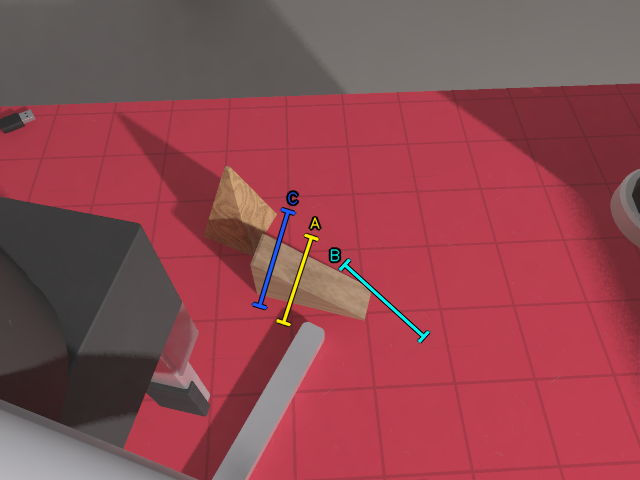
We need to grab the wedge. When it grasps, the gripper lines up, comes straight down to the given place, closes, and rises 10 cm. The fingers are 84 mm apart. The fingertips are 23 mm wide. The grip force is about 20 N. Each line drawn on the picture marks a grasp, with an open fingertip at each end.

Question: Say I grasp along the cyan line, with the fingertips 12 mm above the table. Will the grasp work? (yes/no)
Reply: no
